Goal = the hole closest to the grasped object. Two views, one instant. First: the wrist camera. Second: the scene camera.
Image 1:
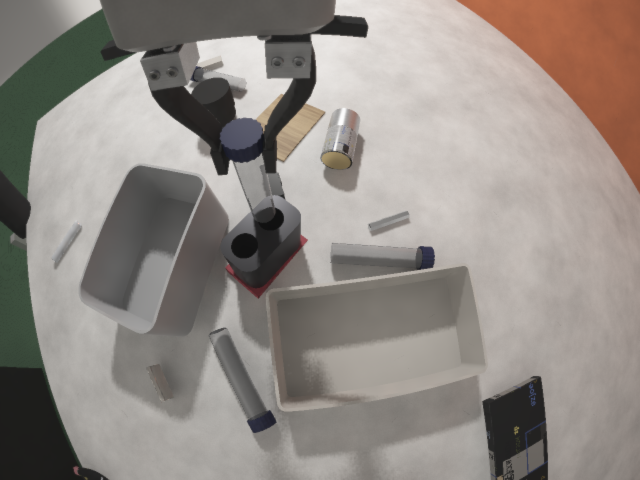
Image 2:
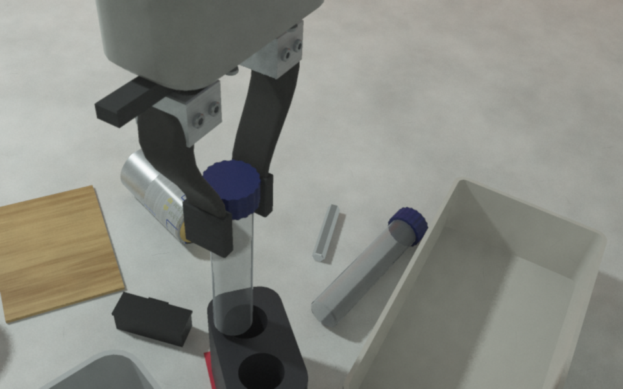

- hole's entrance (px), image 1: (270, 218)
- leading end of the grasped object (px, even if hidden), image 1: (264, 212)
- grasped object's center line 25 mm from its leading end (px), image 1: (259, 197)
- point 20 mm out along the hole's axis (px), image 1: (268, 205)
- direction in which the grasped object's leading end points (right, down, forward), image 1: [-0.04, 0.36, 0.93]
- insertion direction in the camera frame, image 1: [-0.07, 0.41, 0.91]
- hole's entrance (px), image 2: (245, 321)
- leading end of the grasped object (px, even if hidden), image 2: (233, 320)
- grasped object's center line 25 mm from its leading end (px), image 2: (232, 288)
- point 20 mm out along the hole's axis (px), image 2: (245, 294)
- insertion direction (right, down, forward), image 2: [-0.05, 0.75, 0.66]
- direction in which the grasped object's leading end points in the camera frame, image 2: [-0.07, 0.71, 0.70]
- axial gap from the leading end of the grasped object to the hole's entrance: 3.4 mm
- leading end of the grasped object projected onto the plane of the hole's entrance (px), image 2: (233, 325)
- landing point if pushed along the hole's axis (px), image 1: (264, 214)

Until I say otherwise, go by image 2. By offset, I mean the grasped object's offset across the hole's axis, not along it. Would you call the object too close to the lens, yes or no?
Yes

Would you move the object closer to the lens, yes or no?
No

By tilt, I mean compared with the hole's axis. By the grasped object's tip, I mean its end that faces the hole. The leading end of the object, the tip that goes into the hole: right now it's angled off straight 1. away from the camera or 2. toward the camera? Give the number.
1

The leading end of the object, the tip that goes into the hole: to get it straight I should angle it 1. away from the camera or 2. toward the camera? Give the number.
2

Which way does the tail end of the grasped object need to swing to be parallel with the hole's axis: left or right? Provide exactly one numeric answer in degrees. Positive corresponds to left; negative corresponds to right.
0.9
